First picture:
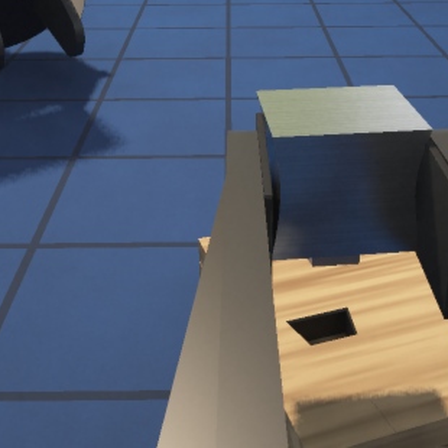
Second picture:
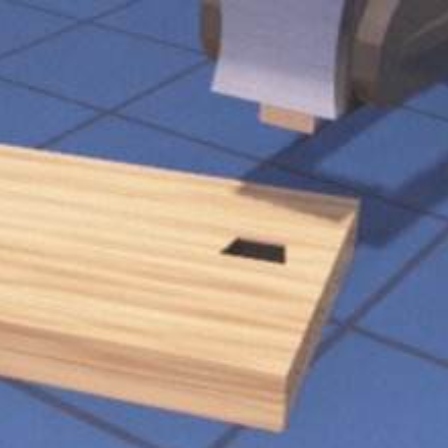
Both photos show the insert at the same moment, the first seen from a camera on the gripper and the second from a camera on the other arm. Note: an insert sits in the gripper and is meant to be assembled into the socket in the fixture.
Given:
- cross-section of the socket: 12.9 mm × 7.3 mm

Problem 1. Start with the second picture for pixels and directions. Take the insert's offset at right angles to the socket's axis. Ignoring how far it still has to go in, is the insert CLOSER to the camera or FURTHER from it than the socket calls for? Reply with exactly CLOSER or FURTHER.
FURTHER

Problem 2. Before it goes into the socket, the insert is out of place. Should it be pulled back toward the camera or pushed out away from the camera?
Pulled back

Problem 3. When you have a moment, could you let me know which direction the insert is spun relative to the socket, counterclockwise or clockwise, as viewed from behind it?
Clockwise

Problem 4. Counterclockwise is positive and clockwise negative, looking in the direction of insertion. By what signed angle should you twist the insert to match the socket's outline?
+12.5°

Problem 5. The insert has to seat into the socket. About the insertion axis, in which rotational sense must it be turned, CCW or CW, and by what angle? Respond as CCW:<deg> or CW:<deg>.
CCW:12.5

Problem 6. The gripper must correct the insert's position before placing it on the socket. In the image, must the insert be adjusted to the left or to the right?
To the left

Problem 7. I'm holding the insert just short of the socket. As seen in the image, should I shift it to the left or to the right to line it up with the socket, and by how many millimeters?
To the left, 5.6 mm

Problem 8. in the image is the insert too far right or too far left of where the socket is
too far right
